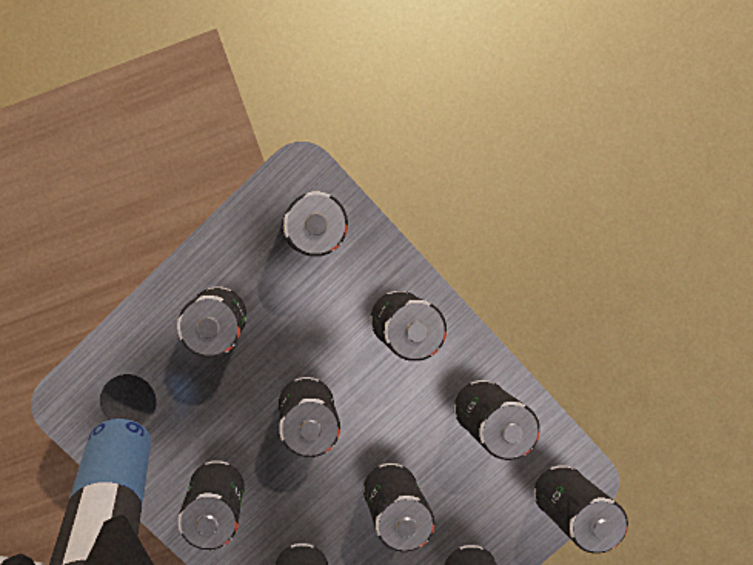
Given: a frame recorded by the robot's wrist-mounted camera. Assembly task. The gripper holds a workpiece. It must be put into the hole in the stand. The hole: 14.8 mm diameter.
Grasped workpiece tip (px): (120, 441)
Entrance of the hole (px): (128, 401)
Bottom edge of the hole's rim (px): (129, 428)
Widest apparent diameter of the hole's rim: 57 px
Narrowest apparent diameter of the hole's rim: 53 px
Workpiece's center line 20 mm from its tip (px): (103, 514)
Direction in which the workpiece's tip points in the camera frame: [-0.15, -0.45, 0.88]
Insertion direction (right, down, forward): [-0.02, -0.11, 0.99]
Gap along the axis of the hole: 0.014 m
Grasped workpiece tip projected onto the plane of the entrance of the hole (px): (137, 418)
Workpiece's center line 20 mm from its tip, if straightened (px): (85, 485)
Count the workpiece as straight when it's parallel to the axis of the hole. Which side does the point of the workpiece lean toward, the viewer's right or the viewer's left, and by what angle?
The viewer's left, 7.6°
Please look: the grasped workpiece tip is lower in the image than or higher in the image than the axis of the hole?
Lower
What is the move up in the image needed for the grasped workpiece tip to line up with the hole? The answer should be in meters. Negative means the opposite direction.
0.005
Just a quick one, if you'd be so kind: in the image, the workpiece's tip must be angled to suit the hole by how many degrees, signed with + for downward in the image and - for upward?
+20.3°
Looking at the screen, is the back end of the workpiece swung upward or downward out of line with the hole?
downward
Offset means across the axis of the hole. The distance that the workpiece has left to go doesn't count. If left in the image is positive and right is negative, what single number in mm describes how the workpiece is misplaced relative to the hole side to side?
-2 mm
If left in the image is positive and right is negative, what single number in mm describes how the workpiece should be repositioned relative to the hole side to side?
+2 mm
